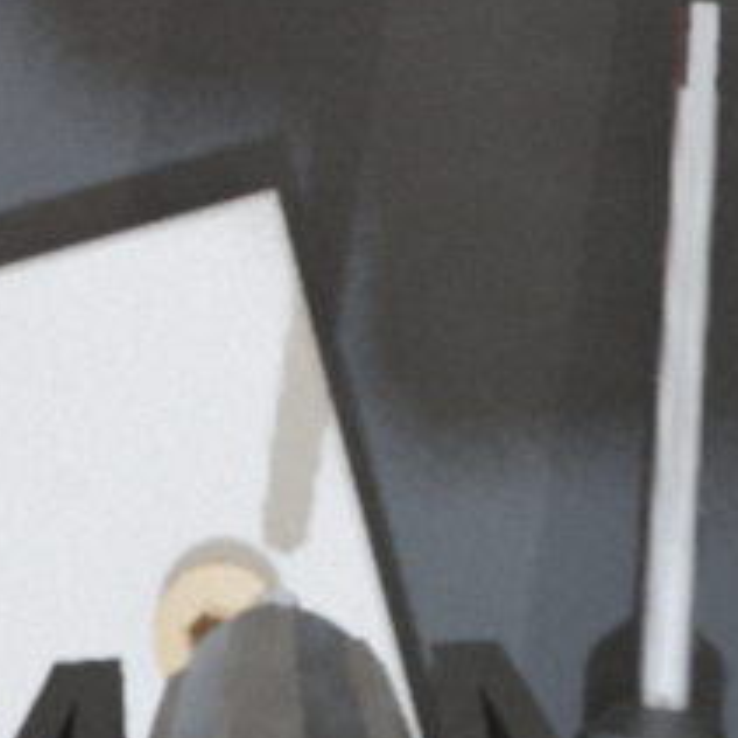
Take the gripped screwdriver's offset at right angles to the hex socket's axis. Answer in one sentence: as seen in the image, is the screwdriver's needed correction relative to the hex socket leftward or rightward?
Its needed correction is leftward.
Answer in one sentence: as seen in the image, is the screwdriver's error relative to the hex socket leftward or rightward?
Its error is rightward.
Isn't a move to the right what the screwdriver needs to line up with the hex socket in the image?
No
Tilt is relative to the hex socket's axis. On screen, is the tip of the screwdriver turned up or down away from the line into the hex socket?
up
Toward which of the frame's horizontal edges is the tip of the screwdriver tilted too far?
Toward the top edge
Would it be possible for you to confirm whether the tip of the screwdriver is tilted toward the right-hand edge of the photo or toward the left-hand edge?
It is tilted toward the right-hand edge.
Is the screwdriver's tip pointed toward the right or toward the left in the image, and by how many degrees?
Toward the right, 2°
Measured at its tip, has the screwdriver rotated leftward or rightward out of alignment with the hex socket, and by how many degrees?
Rightward, 2°
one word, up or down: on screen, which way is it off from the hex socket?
up
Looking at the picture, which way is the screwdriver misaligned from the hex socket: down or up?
Up
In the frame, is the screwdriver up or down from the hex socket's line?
It's up from the line in the frame.
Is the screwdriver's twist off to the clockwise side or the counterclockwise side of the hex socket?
clockwise
